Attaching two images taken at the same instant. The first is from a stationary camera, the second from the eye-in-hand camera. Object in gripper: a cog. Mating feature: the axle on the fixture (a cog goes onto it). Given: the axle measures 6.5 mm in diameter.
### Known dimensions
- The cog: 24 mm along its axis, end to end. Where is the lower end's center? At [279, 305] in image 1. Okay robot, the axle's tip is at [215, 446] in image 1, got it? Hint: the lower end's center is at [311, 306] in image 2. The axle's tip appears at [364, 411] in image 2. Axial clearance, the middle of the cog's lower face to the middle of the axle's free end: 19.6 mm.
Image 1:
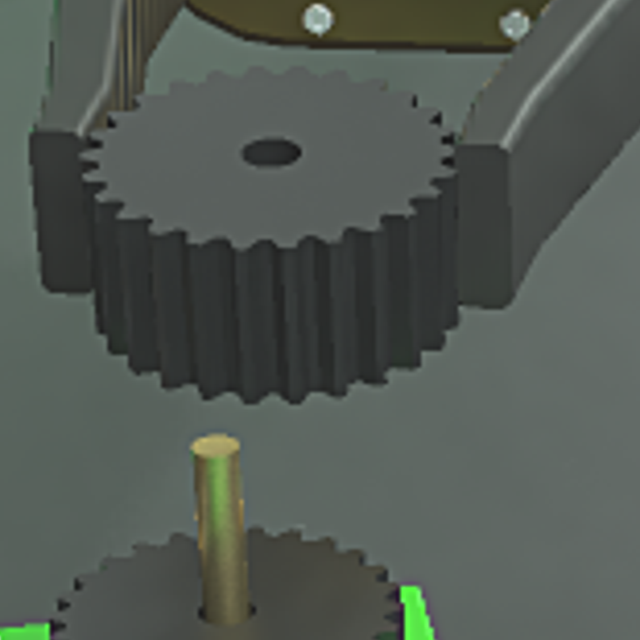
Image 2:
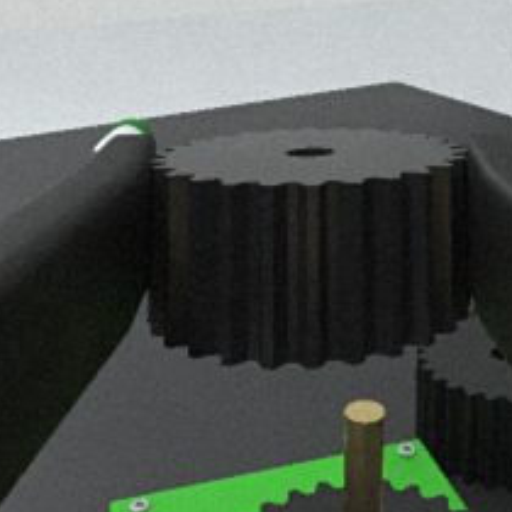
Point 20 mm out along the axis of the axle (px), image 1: [206, 315]
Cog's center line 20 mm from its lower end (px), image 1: [272, 177]
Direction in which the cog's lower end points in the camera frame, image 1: [-0.02, 0.82, 0.57]
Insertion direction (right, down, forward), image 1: [0.00, 0.88, 0.47]
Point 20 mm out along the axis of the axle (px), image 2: [367, 289]
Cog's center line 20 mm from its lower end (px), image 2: [310, 176]
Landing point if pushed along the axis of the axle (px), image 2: [308, 430]
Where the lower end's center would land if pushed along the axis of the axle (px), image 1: [287, 432]
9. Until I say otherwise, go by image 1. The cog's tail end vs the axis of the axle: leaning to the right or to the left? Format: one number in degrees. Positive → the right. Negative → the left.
0
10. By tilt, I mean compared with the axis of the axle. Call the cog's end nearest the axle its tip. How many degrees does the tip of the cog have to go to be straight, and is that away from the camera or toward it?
7°, toward the camera
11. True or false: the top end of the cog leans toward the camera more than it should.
True
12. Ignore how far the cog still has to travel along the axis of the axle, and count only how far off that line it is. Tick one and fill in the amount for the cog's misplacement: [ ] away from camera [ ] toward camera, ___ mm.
Away from camera, 3.0 mm
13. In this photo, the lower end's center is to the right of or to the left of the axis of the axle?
Right
